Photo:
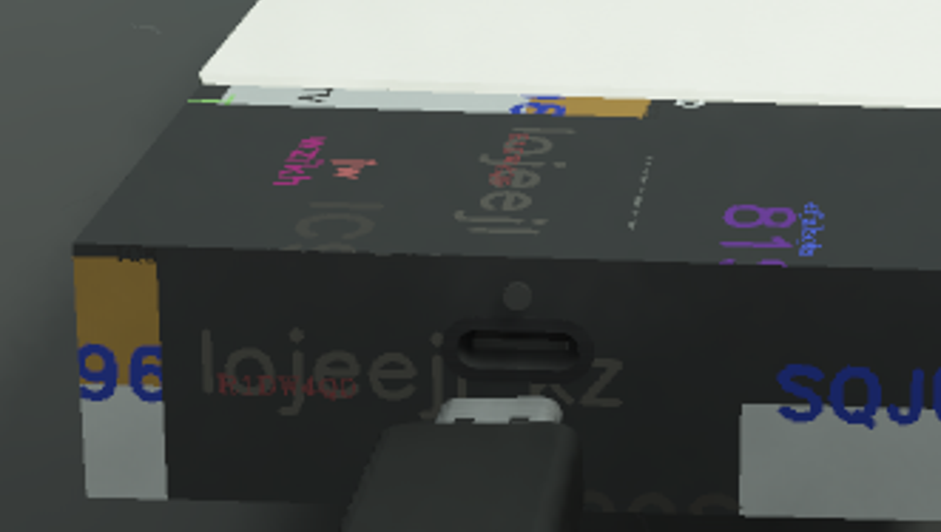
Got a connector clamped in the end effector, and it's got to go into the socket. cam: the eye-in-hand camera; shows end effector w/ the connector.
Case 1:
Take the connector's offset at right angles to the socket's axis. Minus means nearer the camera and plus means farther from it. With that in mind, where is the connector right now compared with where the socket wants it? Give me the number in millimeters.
+0.7 mm
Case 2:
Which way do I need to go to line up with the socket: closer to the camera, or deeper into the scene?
Closer to the camera.
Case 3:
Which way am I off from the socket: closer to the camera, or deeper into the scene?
Deeper into the scene.
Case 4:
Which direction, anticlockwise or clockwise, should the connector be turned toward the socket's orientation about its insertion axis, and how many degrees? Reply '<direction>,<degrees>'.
clockwise,2.7
